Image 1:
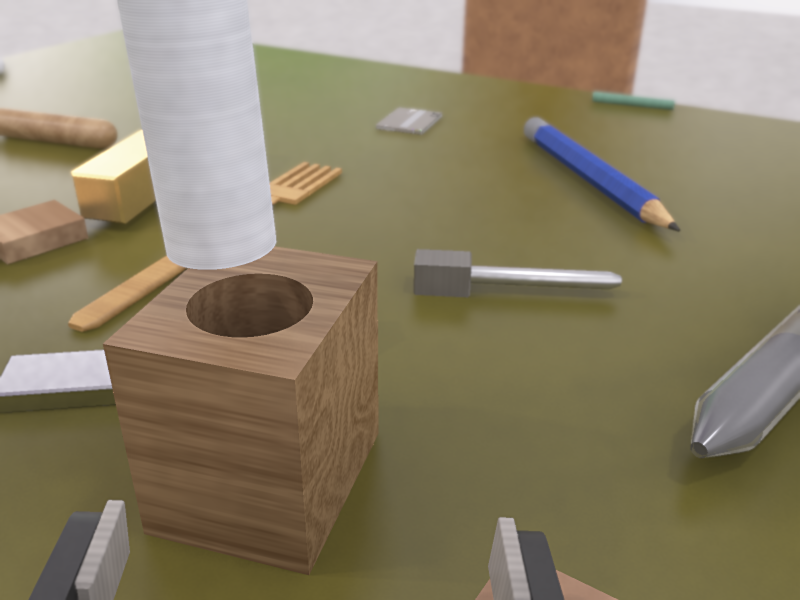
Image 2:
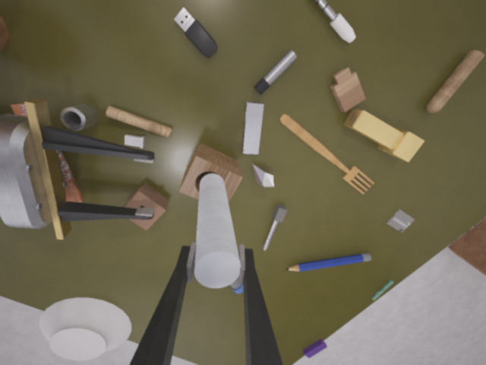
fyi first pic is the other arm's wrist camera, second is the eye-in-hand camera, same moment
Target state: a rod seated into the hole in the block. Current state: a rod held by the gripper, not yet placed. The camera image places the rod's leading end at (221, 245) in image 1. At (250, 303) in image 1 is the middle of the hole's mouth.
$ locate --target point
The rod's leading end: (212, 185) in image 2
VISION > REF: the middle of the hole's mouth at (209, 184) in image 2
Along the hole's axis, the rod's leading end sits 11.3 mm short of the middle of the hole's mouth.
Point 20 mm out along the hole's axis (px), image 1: (240, 206)
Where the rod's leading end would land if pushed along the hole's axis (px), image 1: (228, 297)

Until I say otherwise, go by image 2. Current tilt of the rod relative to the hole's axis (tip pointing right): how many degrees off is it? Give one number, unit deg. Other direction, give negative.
-1.4

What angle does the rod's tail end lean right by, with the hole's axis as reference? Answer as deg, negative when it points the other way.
1.4

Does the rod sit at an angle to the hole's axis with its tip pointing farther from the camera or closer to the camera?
Farther

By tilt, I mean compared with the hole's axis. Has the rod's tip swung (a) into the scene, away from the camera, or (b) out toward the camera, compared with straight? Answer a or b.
a

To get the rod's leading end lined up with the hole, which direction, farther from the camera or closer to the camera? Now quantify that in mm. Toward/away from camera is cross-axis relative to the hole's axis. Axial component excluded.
Farther, 4.3 mm

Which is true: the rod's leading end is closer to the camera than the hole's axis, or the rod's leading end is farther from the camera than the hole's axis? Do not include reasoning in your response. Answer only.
Closer
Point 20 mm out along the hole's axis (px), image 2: (208, 194)
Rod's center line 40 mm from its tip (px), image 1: (186, 19)
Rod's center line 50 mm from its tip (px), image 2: (214, 215)
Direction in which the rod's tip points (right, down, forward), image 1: [0.03, 0.87, 0.49]
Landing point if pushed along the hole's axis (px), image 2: (212, 179)
